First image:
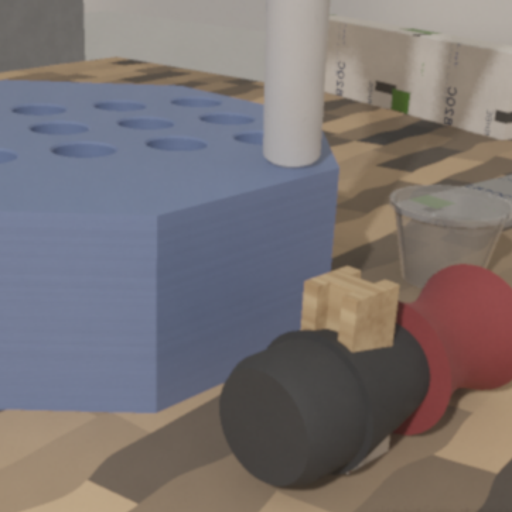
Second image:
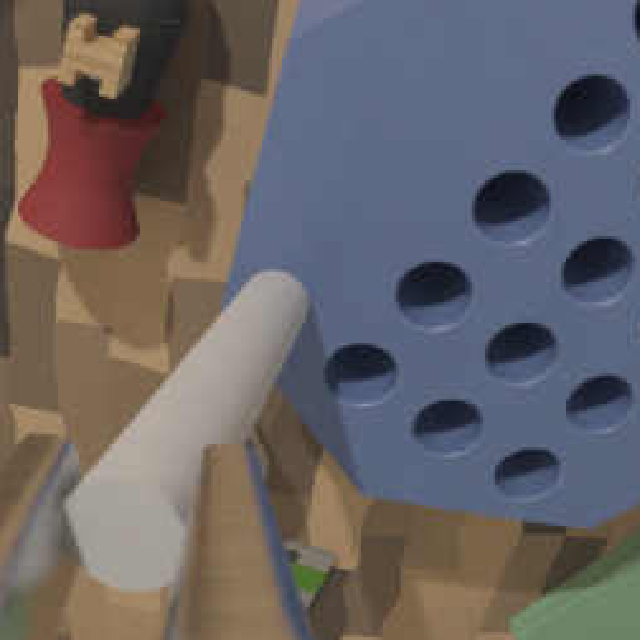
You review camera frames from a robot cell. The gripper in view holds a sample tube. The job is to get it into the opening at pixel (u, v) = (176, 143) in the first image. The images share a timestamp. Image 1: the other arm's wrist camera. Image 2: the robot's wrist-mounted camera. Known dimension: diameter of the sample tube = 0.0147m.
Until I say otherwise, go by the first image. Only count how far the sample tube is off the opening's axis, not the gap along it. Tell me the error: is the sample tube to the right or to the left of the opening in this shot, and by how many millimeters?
To the right, 30.5 millimeters
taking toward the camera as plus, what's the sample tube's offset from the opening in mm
+16.2 mm
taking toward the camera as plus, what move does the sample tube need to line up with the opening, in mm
-16.2 mm
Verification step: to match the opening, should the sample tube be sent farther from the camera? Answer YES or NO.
YES
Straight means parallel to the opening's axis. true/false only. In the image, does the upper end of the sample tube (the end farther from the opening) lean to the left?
true
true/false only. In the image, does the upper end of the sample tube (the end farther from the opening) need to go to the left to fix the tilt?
false
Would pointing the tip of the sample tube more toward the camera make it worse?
No
